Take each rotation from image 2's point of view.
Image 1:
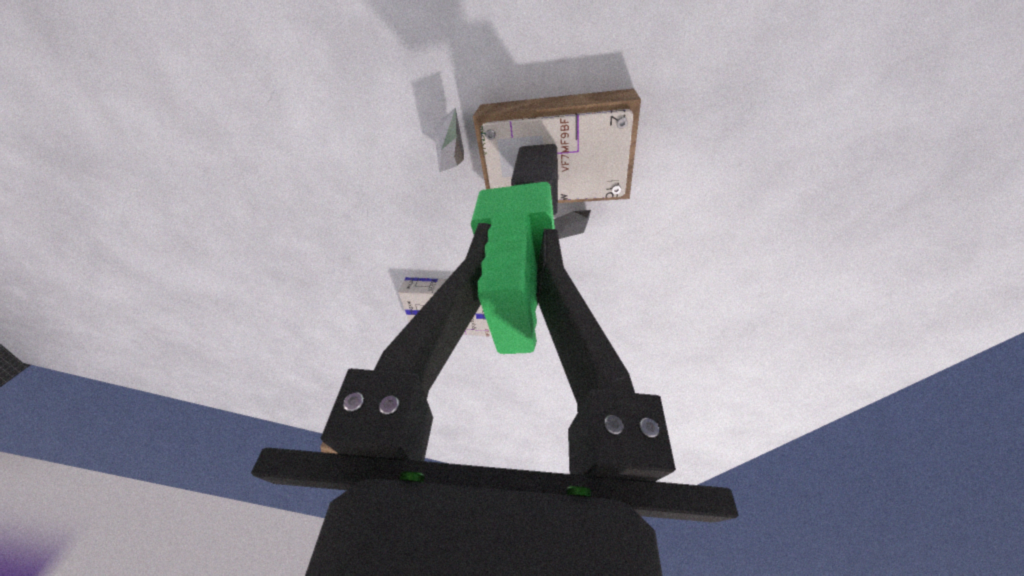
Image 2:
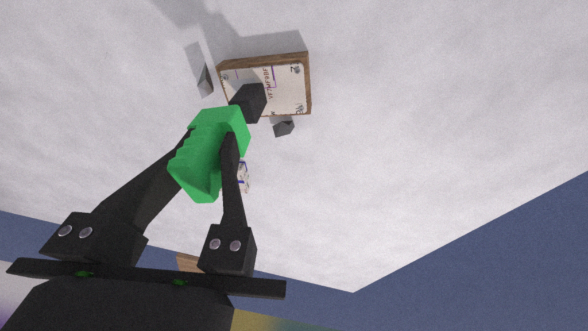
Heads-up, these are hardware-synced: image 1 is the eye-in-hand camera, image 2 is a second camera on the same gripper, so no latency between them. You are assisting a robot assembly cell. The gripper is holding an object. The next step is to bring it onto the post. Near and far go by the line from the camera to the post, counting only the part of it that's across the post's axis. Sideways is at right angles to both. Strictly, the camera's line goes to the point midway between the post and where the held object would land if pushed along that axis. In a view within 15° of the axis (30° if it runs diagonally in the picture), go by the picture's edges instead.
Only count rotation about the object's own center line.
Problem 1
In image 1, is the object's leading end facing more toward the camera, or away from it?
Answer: Away
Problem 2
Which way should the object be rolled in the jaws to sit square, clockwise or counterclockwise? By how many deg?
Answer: Clockwise, 13 deg
